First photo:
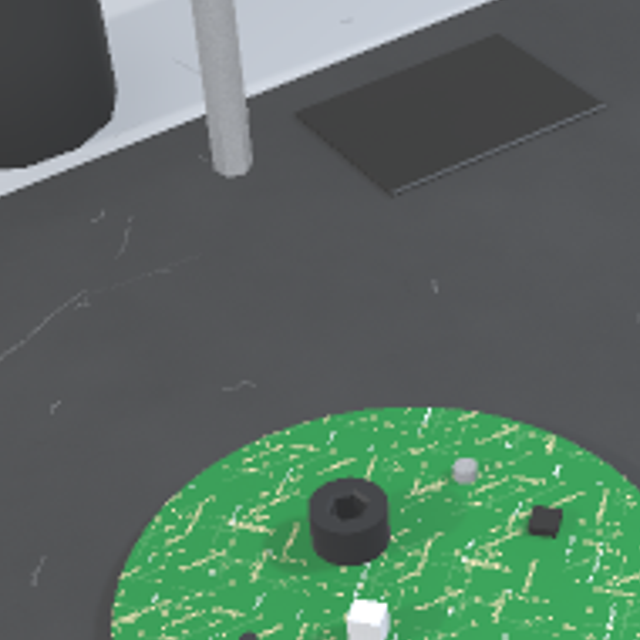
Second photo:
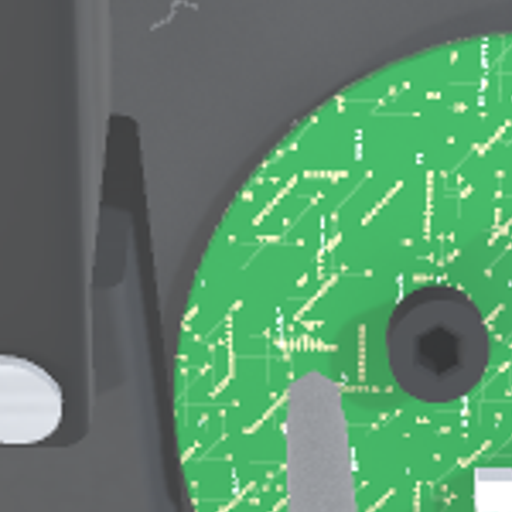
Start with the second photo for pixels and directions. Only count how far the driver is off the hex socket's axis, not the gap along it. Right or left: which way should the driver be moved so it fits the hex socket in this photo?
right
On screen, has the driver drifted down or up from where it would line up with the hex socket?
Up
